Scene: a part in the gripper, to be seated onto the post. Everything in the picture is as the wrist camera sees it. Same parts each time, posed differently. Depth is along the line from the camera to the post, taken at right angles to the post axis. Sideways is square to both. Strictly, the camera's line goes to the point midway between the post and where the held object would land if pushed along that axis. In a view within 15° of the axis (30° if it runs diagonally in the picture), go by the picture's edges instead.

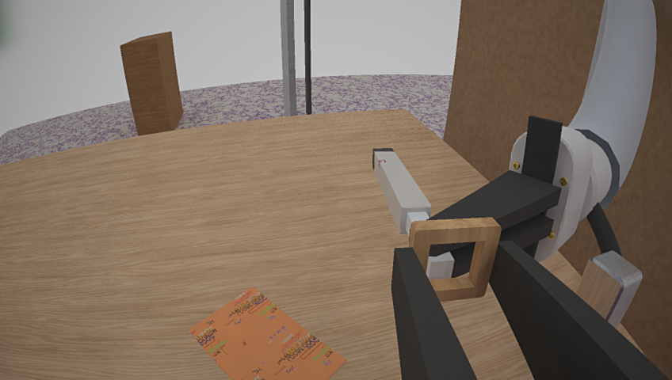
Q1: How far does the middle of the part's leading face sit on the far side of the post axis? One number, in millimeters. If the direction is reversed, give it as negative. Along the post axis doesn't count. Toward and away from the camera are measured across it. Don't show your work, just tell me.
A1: -13.6
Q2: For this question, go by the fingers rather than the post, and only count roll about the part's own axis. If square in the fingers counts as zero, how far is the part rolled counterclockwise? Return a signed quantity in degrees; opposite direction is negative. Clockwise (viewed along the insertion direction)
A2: 0
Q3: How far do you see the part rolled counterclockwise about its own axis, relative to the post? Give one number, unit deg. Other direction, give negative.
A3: 0
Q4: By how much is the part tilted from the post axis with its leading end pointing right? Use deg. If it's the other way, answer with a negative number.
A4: 0
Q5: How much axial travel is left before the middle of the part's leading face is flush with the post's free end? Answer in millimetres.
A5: 11.1 mm

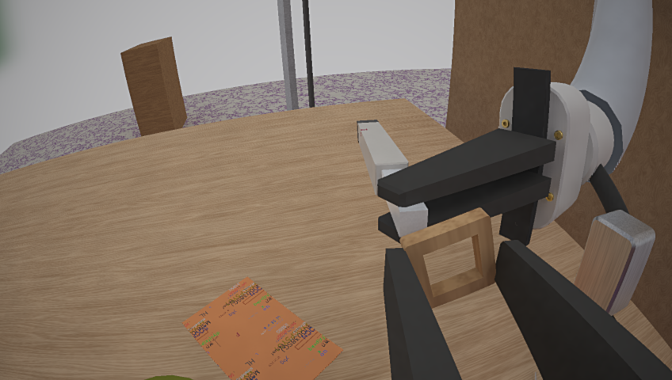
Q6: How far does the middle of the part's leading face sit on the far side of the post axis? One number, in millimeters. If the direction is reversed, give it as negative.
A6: 13.3
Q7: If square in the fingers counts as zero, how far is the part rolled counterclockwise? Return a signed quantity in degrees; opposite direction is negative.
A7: 18
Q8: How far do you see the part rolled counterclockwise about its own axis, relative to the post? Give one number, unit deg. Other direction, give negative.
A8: 16
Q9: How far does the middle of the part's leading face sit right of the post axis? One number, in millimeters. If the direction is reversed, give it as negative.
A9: 5.2
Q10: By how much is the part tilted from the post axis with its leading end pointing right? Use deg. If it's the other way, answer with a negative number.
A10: -3
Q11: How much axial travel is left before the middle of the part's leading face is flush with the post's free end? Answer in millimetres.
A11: 7.0 mm

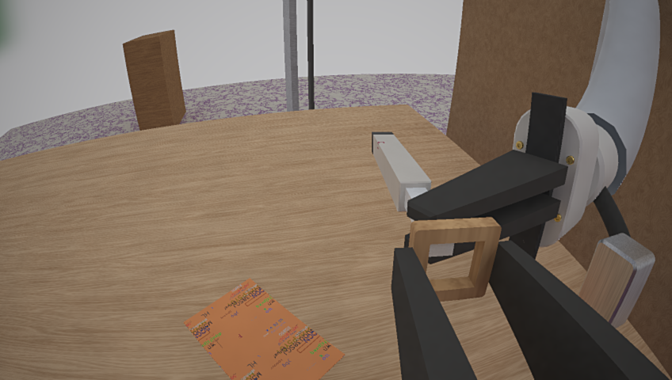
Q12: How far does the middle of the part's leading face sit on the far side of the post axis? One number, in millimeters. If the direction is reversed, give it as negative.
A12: 0.0
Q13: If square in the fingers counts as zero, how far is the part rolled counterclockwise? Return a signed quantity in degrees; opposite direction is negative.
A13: 0
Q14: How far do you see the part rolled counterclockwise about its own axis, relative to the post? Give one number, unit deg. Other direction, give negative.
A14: 0
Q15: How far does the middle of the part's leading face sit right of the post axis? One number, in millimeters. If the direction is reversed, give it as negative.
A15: 0.0
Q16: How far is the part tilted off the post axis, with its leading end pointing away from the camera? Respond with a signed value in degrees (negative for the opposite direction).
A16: 0
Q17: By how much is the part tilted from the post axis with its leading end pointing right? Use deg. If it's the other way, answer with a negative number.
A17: 0
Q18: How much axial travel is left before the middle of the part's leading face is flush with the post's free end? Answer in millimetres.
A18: 7.5 mm

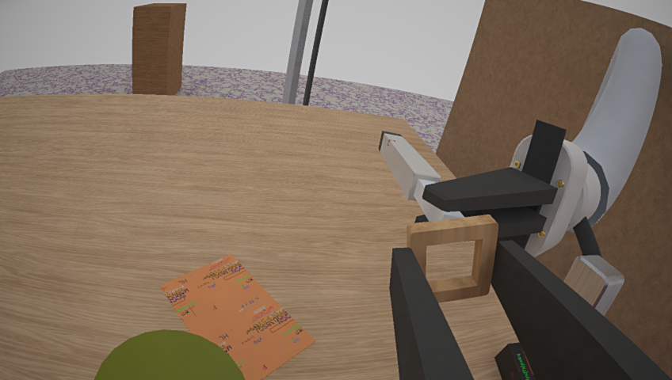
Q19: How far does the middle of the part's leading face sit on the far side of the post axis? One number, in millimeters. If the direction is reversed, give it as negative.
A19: -6.7
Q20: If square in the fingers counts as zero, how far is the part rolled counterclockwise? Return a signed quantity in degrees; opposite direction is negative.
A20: 5
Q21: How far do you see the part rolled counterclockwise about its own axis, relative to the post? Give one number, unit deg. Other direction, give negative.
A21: 16
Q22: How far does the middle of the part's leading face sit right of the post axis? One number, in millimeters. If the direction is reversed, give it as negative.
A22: -6.6
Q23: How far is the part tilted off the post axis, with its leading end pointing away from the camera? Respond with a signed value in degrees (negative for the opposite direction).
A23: 2
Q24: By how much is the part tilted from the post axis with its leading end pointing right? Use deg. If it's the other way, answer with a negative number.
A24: 1
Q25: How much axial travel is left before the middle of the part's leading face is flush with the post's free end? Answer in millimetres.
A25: 24.0 mm

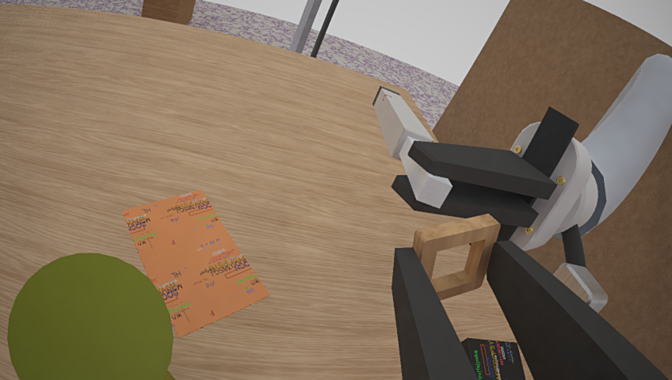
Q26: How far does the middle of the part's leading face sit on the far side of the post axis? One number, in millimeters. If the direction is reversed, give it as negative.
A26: 14.9
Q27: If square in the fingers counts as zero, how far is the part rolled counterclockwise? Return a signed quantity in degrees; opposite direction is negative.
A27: 0
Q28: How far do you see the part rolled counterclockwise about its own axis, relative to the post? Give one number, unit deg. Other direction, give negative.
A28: 22
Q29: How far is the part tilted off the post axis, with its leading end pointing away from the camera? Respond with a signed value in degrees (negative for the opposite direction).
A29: -8
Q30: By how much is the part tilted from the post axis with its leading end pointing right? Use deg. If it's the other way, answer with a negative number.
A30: -14
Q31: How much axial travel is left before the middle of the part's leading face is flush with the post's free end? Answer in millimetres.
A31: 14.6 mm
